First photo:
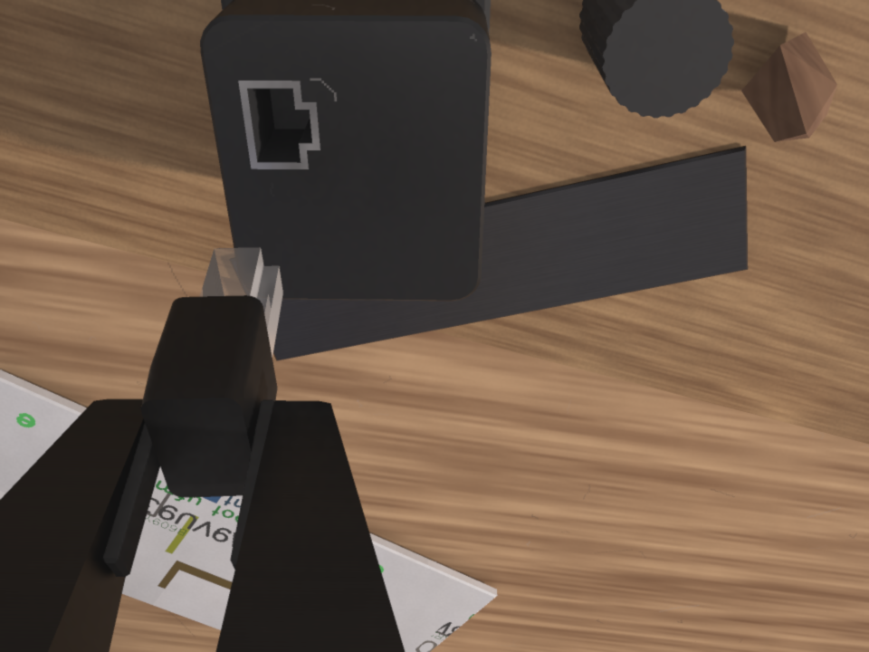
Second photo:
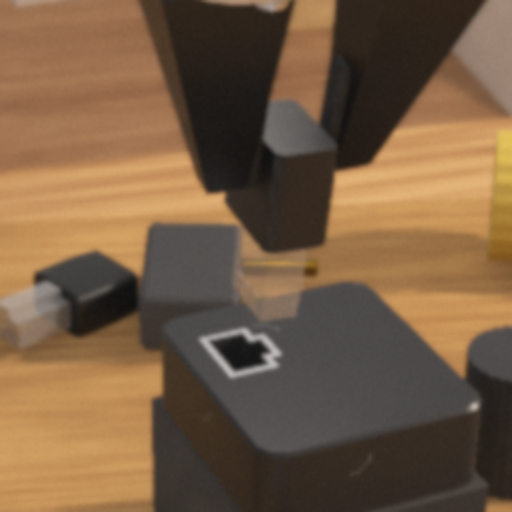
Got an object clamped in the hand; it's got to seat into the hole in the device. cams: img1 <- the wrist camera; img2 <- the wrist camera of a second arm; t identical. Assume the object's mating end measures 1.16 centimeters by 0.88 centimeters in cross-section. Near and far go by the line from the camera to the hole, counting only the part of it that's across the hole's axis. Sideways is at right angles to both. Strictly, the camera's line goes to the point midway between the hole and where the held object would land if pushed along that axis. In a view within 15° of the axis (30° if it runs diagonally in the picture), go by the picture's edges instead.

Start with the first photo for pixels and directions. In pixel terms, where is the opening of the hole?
x=274, y=126
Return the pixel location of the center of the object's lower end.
x=243, y=279
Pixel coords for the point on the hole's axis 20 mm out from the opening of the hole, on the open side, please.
x=247, y=179
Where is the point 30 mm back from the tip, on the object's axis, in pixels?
x=207, y=431
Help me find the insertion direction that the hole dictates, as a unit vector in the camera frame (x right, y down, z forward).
[0.02, -0.57, 0.82]
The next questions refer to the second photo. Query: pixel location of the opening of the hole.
x=238, y=352
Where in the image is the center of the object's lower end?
x=263, y=301
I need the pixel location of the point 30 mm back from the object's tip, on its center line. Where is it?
x=284, y=143
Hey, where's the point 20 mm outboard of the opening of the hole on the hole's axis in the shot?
x=239, y=254
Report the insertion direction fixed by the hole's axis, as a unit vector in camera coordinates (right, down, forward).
[-0.01, 0.83, 0.55]
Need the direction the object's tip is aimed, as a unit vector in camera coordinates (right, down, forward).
[-0.11, 0.80, 0.59]
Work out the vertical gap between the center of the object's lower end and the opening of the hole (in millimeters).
19.8 mm
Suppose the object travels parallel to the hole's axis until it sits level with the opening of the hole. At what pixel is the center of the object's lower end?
x=261, y=400
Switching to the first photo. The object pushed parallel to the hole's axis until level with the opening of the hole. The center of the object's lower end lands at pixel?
x=269, y=218
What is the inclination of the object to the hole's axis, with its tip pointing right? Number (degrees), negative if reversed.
-6
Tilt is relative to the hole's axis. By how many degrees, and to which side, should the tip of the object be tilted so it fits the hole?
6° to the right
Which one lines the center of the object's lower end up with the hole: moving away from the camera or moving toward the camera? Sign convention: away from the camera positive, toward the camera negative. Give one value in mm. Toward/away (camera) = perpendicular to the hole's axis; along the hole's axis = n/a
-15.4
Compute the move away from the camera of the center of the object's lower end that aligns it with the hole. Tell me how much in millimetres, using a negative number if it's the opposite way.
-15.4
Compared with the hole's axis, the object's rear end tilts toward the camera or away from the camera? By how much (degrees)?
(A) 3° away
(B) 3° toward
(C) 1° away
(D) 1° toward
A
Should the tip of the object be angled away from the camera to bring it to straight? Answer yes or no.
yes
